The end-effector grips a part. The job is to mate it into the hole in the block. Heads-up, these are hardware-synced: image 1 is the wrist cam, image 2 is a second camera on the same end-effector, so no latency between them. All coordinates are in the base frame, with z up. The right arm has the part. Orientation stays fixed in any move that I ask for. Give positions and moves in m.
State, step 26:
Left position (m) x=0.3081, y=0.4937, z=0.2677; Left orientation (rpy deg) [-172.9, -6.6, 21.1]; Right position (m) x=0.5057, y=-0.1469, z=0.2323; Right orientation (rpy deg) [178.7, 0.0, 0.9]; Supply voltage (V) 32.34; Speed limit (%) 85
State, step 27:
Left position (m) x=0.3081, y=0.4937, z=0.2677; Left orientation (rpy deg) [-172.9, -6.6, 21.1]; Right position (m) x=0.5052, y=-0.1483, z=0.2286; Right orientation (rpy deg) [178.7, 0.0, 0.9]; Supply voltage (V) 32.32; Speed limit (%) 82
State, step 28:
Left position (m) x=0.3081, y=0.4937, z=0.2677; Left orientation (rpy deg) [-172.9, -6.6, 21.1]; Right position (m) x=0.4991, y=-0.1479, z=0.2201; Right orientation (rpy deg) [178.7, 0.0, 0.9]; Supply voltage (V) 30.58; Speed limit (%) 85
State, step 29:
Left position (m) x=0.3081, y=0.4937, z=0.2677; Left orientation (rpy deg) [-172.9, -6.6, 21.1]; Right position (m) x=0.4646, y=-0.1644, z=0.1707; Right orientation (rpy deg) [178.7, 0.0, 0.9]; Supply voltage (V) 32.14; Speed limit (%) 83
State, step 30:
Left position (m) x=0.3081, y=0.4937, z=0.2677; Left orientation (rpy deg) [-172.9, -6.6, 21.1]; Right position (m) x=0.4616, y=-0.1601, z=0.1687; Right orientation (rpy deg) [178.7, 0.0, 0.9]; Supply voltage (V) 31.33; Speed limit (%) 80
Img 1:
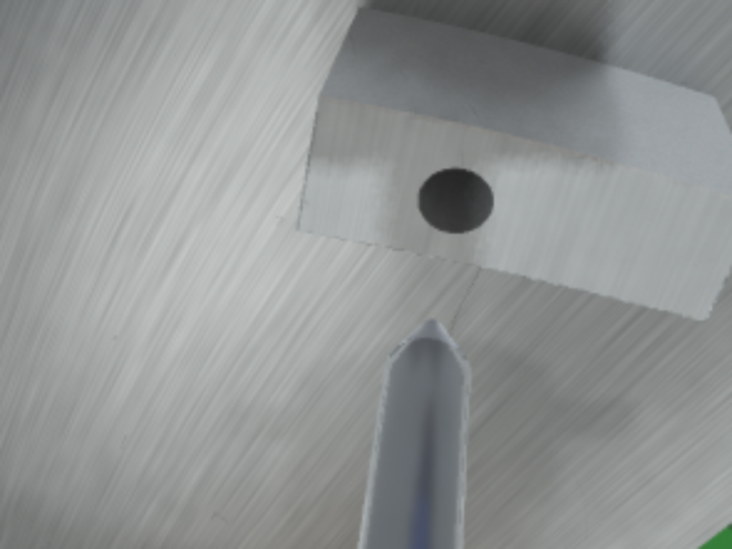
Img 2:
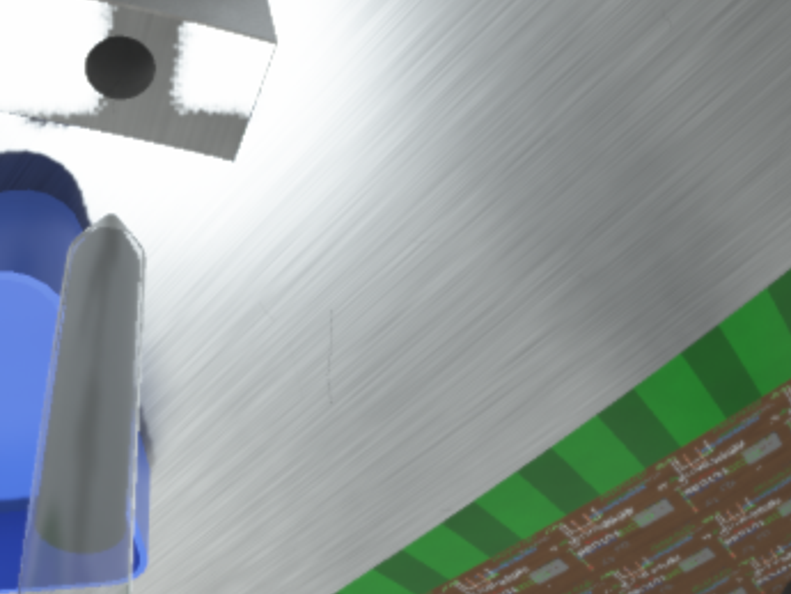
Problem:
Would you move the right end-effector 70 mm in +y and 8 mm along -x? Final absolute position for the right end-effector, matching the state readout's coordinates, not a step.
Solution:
x=0.4536, y=-0.0901, z=0.1687
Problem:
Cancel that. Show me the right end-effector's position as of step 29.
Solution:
x=0.4646, y=-0.1644, z=0.1707
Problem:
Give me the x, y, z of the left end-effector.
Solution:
x=0.3081, y=0.4937, z=0.2677
